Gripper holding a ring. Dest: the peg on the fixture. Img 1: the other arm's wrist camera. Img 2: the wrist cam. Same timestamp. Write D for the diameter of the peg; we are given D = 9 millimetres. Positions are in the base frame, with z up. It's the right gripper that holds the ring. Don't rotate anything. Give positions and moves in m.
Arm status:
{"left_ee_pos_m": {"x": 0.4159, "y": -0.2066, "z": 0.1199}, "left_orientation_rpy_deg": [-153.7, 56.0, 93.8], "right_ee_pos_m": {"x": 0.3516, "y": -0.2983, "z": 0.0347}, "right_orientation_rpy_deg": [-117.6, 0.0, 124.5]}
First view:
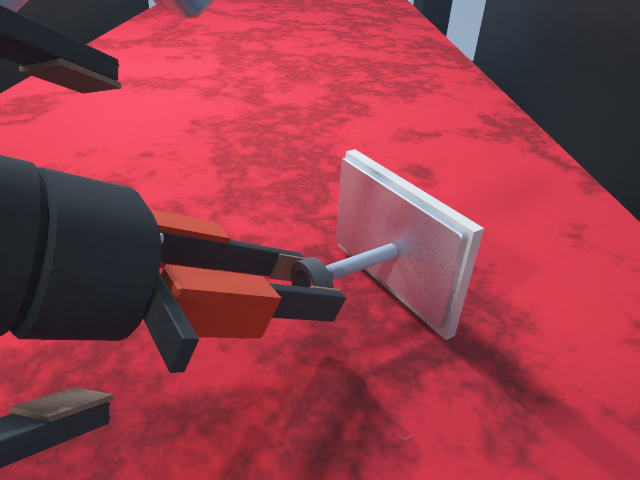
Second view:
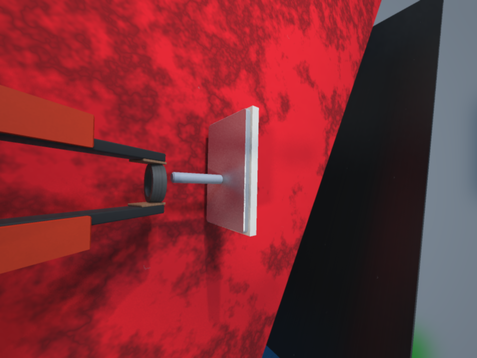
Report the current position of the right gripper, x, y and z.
{"x": 0.3516, "y": -0.2983, "z": 0.0347}
